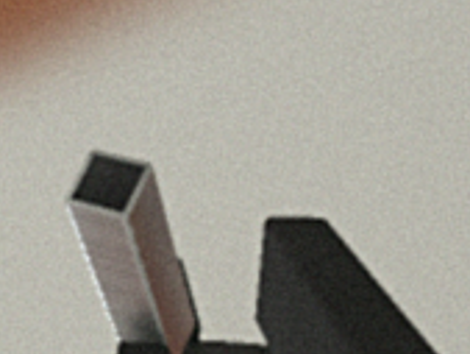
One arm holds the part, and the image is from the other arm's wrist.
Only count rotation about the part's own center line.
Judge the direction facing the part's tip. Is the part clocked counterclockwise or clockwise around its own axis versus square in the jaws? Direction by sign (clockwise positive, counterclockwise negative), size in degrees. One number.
14.0
